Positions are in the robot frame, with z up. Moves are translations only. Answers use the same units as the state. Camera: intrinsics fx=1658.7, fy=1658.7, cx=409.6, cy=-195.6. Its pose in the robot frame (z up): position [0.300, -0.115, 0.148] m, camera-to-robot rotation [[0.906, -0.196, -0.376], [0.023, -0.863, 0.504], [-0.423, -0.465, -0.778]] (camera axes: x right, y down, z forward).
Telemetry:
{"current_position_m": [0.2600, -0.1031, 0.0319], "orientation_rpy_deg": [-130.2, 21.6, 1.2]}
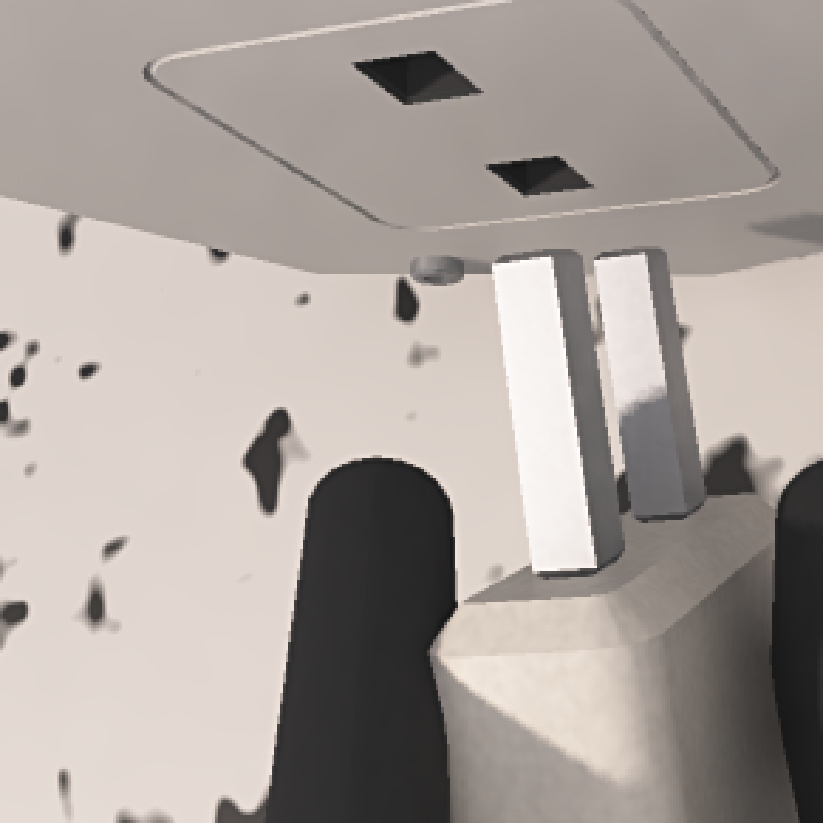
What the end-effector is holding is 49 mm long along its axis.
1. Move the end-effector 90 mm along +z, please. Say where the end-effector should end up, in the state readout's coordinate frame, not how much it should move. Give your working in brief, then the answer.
Now at [0.2600, -0.1031, 0.0319]
Move by [0.0000, 0.0000, 0.0900]
x: 0.2600 + 0.0000 = 0.2600
y: -0.1031 + 0.0000 = -0.1031
z: 0.0319 + 0.0900 = 0.1219
=> [0.2600, -0.1031, 0.1219]
